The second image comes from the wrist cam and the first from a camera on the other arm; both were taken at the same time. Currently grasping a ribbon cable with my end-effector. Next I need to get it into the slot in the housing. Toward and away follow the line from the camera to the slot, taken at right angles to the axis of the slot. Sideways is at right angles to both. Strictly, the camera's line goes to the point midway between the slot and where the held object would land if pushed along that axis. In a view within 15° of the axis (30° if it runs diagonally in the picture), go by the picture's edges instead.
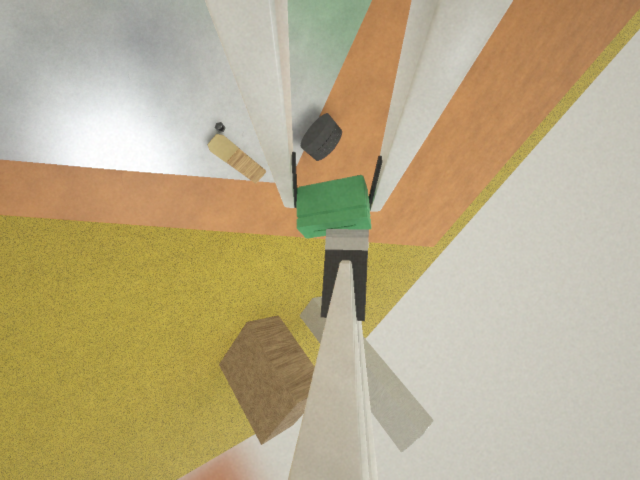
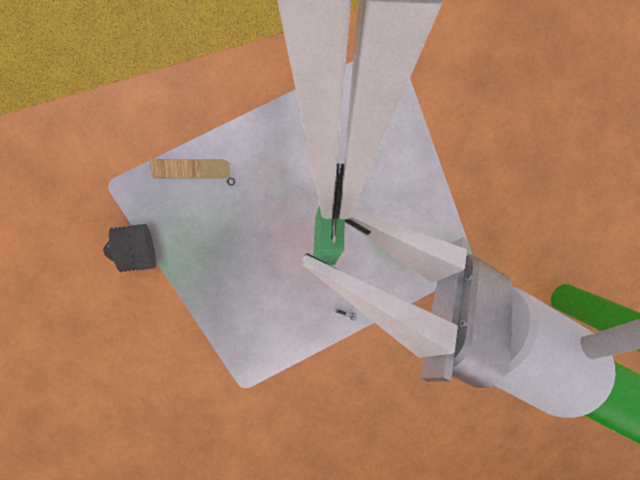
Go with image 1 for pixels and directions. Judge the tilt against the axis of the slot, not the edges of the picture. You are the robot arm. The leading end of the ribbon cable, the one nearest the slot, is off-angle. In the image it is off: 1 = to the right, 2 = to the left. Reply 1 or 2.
1

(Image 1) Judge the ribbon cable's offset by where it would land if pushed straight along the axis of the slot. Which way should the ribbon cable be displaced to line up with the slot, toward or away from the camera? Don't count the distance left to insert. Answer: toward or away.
away

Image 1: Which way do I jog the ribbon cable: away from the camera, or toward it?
away

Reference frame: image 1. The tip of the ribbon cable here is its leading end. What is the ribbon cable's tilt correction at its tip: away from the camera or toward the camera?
The tip needs 12° away from the camera.

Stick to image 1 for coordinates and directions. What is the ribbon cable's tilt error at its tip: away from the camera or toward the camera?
The tip is off by 12° toward the camera.

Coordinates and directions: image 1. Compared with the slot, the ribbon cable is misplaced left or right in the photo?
Right
